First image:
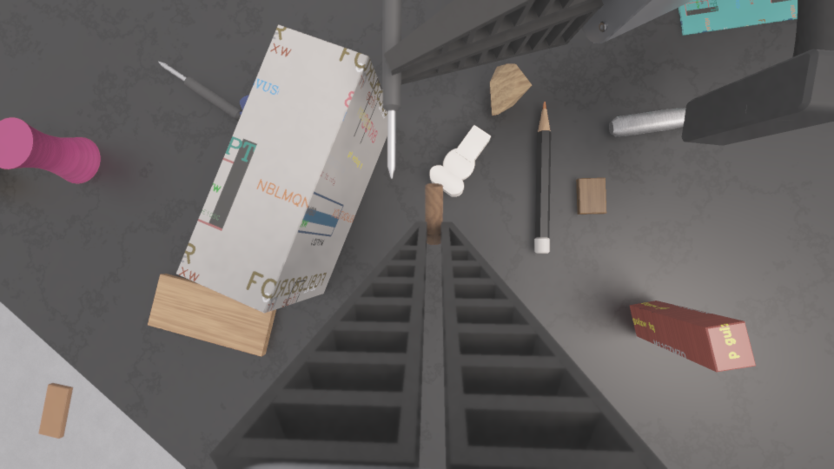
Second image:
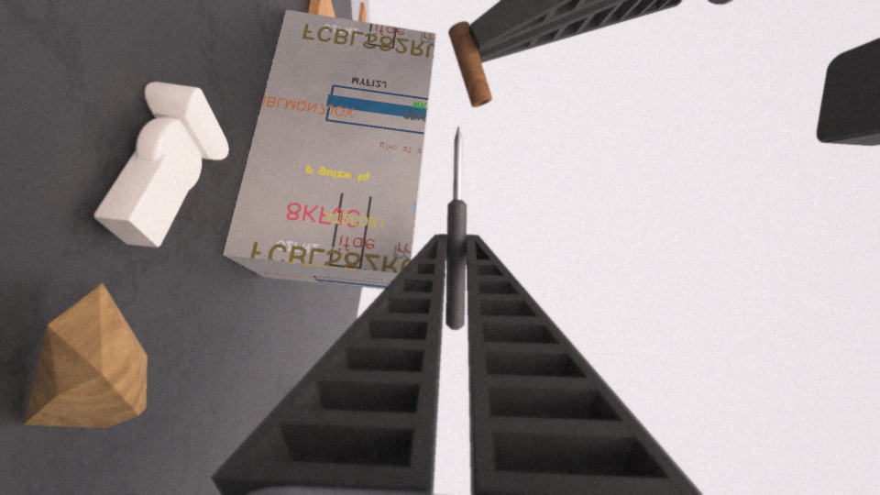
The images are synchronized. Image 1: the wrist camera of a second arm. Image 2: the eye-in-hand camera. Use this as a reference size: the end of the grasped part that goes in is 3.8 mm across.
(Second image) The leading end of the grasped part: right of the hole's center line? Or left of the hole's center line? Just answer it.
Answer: Left
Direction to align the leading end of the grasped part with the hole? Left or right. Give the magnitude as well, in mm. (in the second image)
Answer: Right, 10.9 mm
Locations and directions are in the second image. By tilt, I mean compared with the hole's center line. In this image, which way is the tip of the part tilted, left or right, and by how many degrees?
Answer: Right, 19 degrees
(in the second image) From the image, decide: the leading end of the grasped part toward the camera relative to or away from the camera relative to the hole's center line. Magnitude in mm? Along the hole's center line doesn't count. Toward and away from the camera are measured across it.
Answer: Away, 17.6 mm
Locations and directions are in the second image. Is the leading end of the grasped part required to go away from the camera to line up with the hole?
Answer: No
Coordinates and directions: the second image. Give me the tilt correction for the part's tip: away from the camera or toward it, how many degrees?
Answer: Toward the camera, 4°
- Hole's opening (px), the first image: (434, 185)
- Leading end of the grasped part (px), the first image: (391, 178)
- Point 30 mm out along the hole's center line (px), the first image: (434, 111)
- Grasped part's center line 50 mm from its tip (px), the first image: (391, 65)
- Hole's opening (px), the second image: (482, 103)
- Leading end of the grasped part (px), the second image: (458, 126)
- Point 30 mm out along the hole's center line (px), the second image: (508, 184)
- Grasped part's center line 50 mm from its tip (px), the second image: (456, 248)
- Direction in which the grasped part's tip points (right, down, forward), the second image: [0.01, -1.00, -0.09]
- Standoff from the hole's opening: 1.1 mm
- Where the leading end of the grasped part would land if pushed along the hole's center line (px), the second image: (457, 123)
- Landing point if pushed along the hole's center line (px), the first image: (391, 180)
